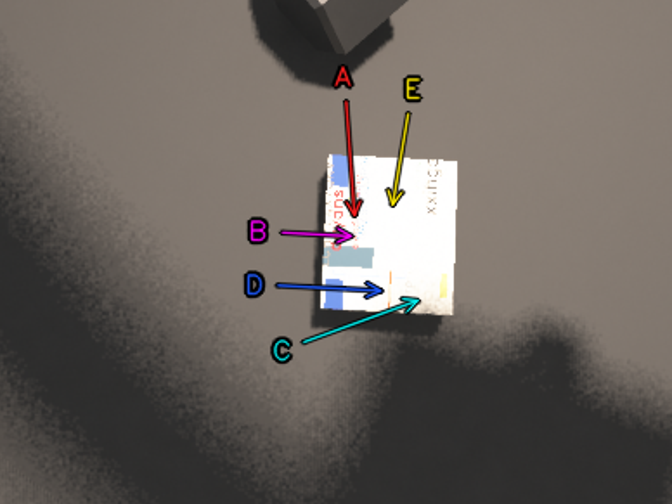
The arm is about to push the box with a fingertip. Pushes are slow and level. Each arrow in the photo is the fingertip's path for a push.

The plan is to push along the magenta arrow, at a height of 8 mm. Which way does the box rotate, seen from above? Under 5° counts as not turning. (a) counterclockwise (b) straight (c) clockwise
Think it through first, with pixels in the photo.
The push goes from (282, 232) to (351, 236).
In the photo, it goes mostly right.
The center of mass is at (387, 236).
The push's line passes through the center of mass.
Pushing right, through the center of mass, slides it with almost no turn.
Answer: b
